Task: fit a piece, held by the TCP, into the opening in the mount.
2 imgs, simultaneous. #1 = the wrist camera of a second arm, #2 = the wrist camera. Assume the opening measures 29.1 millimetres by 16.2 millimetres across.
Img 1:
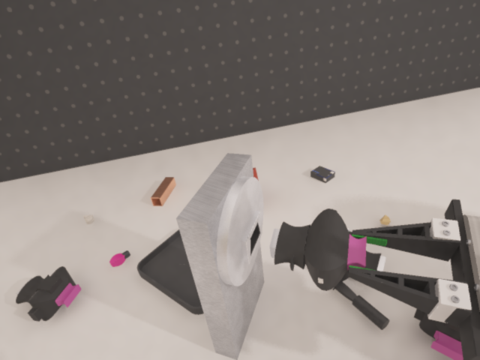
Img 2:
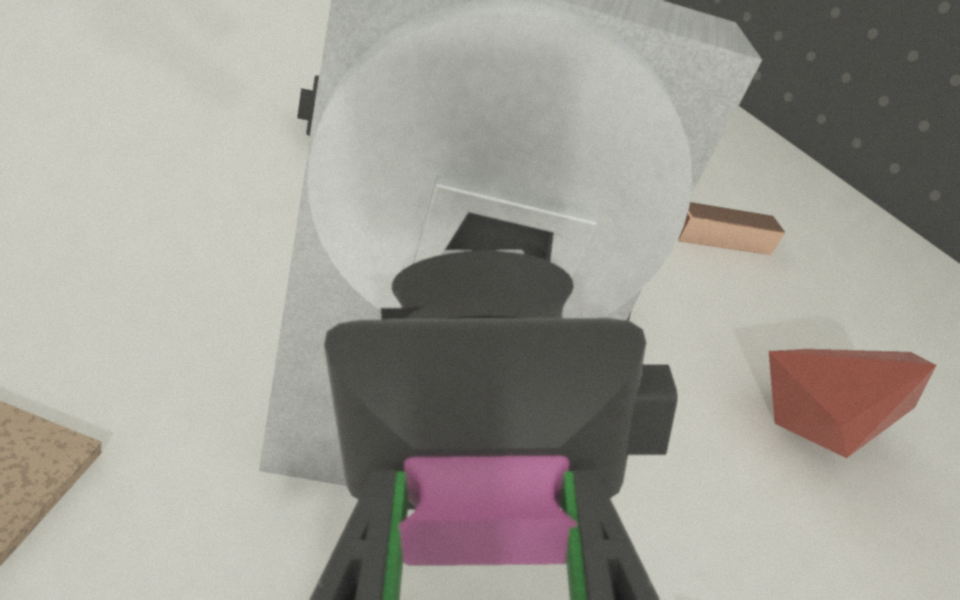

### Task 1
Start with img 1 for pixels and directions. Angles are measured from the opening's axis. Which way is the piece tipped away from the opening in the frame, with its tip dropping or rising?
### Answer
dropping

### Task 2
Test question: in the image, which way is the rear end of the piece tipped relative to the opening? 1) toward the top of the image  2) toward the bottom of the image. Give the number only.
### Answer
1

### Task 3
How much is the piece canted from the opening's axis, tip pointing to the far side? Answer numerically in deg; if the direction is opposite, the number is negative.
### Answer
2

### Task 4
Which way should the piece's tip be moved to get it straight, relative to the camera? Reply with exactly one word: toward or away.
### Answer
toward

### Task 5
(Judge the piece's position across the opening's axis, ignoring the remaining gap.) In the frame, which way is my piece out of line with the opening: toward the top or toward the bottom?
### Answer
bottom

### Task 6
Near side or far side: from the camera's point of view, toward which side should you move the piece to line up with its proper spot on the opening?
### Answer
Far side

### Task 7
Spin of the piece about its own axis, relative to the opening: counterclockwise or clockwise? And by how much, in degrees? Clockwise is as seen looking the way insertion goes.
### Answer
16 degrees counterclockwise
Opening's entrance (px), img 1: [255, 237]
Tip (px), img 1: [272, 241]
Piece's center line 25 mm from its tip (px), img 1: [301, 245]
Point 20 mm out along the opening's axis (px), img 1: [275, 240]
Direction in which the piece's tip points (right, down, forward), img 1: [-0.93, -0.06, 0.37]
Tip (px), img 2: [482, 272]
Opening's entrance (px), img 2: [501, 249]
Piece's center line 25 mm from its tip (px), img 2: [483, 338]
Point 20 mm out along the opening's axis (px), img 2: [502, 297]
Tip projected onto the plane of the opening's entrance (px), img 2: [482, 226]
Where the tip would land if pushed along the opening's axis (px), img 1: [252, 237]

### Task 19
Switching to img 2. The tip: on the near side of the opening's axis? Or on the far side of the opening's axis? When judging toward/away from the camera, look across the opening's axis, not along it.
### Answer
Near side

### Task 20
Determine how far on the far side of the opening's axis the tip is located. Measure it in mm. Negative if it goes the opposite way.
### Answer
-7.3

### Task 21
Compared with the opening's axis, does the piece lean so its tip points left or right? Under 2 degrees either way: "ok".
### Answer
ok

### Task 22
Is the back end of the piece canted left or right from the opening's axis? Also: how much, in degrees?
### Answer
1 degree right
